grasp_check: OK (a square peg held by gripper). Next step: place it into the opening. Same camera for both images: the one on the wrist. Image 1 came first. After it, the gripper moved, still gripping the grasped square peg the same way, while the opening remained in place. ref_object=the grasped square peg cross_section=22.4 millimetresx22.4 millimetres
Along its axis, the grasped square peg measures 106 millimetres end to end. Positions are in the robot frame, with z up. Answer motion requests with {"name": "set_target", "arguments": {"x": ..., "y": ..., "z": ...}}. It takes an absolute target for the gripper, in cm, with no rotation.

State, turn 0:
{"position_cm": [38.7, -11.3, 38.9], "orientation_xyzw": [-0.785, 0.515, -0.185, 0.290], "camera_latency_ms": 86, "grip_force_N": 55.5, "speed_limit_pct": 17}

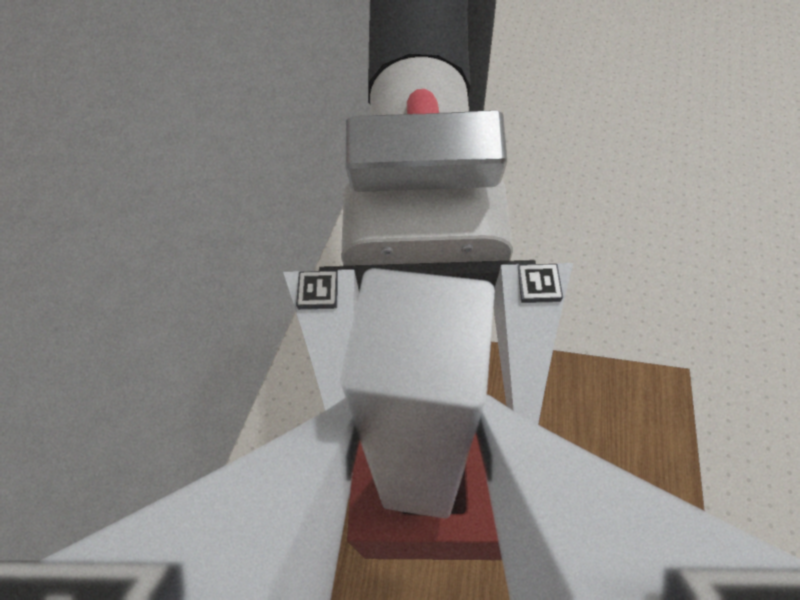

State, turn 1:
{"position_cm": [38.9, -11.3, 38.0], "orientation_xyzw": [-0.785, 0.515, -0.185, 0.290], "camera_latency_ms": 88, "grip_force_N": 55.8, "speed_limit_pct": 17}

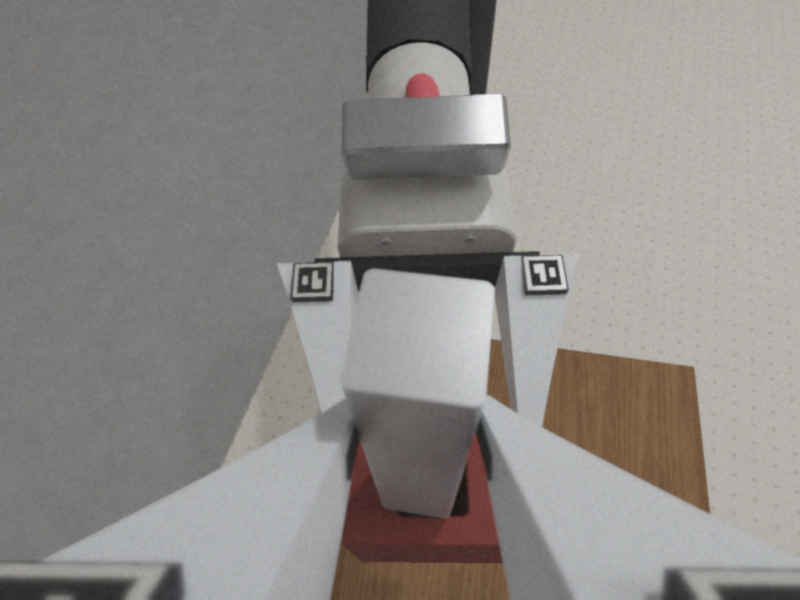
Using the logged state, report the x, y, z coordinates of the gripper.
[38.9, -11.3, 38.0]

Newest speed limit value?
17%
